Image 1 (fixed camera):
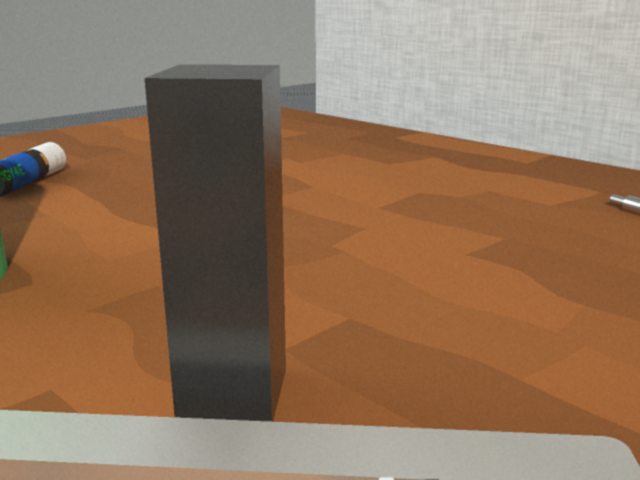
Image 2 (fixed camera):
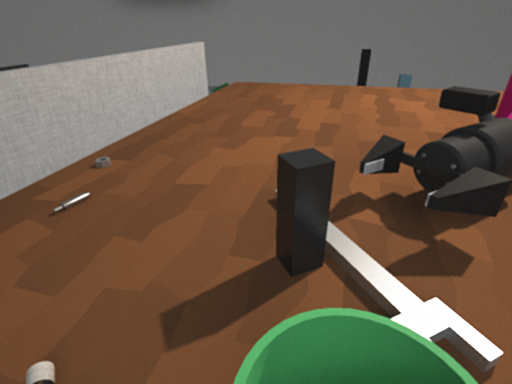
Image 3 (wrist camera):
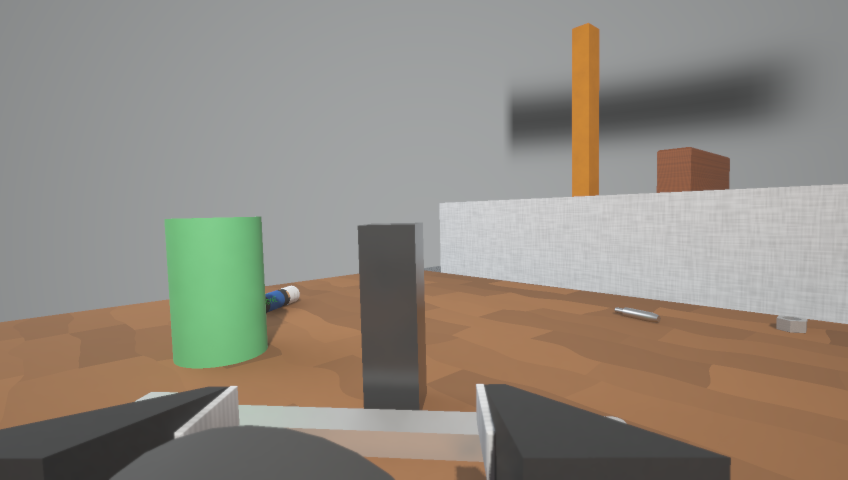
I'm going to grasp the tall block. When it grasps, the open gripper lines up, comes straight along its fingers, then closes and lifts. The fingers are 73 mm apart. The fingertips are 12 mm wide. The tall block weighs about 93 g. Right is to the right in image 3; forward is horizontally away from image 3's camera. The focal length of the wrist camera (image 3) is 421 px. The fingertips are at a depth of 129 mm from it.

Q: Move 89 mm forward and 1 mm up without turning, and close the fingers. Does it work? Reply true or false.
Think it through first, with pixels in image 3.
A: Open fingertips: [315, 325] and [455, 323]
Their height above the table: 53 mm
Way in: clear.
Between the pads: nothing. They close 4 mm short of it.
Answer: false
